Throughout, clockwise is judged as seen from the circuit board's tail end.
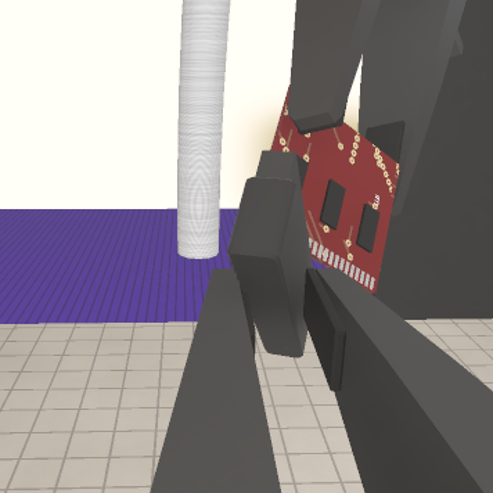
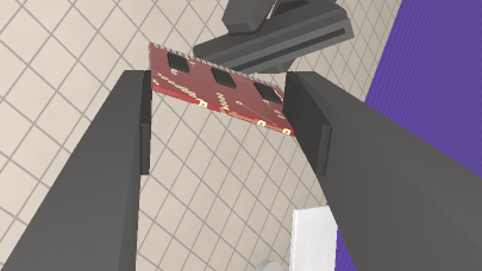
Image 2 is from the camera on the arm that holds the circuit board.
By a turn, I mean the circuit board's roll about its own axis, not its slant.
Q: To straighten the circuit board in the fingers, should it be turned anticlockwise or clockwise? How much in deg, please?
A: Anticlockwise, 19.4°
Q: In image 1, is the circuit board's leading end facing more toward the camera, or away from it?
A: Toward
